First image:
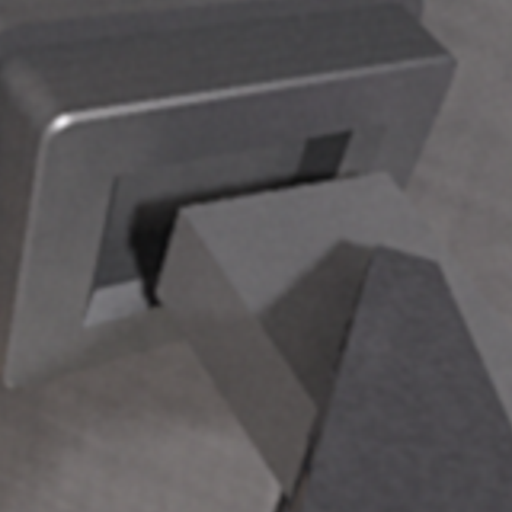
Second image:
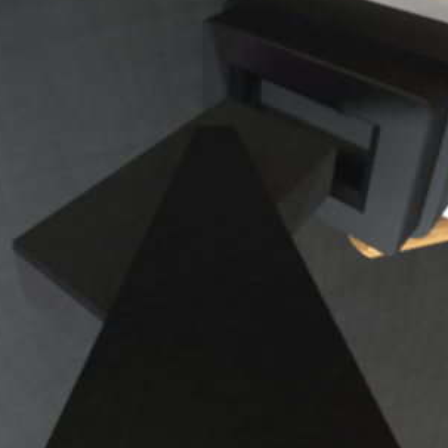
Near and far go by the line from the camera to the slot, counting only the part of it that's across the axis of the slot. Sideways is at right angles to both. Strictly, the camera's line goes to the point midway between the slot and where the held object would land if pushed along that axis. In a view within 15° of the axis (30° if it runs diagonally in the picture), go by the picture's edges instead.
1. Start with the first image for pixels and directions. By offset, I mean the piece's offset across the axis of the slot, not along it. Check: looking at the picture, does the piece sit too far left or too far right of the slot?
Too far right

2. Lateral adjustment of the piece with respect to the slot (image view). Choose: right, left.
Left

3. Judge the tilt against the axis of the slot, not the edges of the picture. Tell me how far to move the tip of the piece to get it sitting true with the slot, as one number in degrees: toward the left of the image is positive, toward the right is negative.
3°
